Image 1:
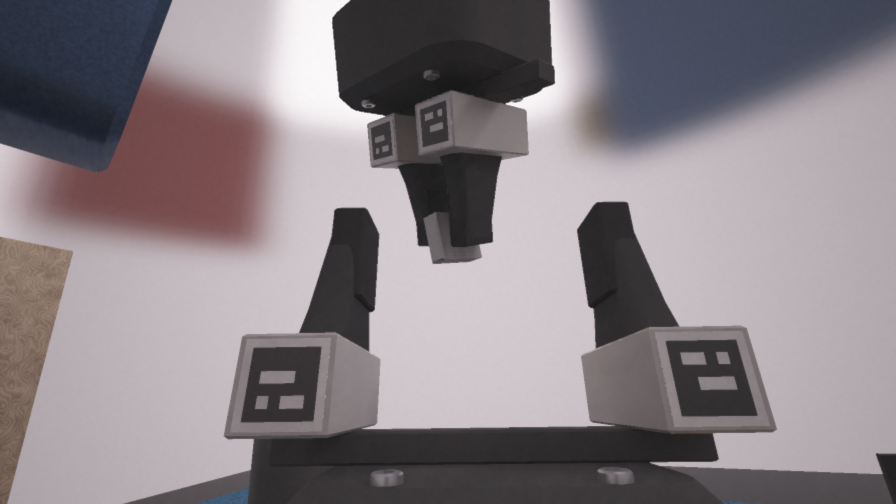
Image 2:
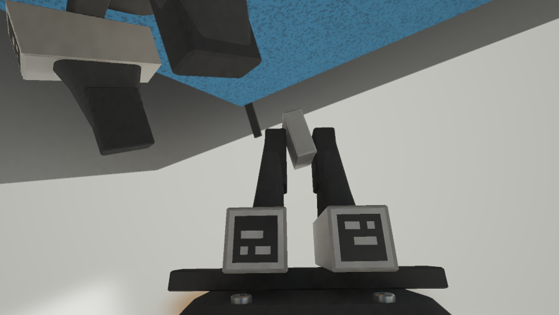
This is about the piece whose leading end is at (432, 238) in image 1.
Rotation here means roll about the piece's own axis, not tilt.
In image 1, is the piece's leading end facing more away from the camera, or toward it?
Toward

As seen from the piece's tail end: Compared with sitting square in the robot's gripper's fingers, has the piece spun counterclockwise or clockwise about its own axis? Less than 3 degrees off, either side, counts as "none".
Clockwise
